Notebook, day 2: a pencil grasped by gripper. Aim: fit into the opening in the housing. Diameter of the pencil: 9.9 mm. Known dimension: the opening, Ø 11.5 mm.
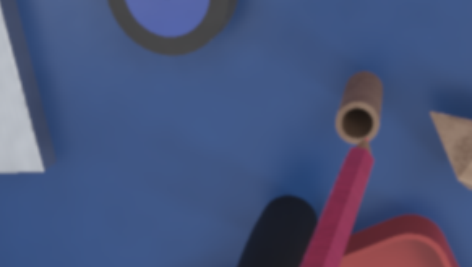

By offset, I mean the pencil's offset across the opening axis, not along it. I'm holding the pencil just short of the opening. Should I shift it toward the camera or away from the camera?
I should shift it toward the camera.
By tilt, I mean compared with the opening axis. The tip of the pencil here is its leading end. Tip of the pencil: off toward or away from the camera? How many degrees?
Toward, 5°
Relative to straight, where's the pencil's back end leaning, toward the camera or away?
It's leaning away from the camera.
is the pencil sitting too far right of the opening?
yes
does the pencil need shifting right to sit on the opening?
no
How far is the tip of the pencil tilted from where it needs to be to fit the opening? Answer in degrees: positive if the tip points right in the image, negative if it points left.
+5°
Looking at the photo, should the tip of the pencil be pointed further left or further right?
It should be pointed further left.
